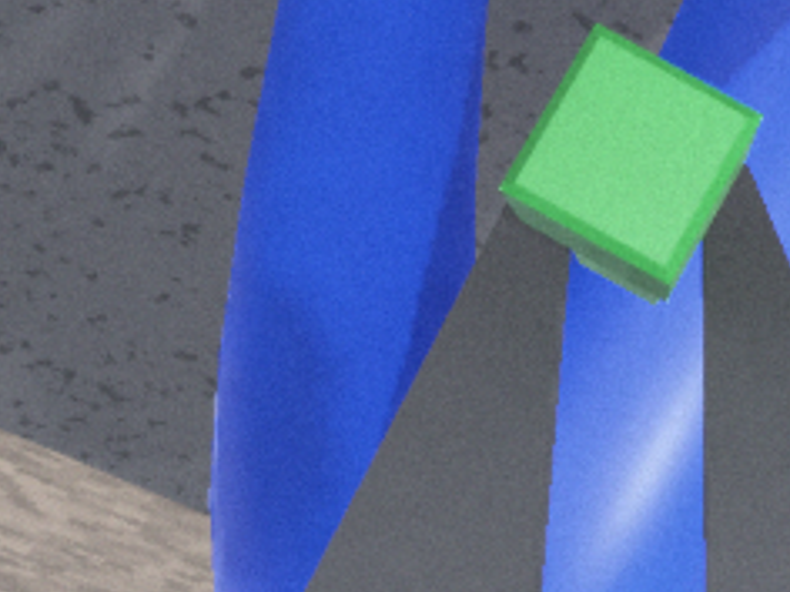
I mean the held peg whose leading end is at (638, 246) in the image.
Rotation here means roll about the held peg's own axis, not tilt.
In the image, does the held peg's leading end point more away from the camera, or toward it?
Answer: Away

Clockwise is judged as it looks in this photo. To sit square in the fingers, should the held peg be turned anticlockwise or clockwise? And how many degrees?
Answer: 28 degrees anticlockwise

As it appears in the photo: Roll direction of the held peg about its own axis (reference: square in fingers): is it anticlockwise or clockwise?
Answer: Clockwise

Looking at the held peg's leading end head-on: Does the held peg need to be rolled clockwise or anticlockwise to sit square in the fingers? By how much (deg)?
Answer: 28 degrees clockwise
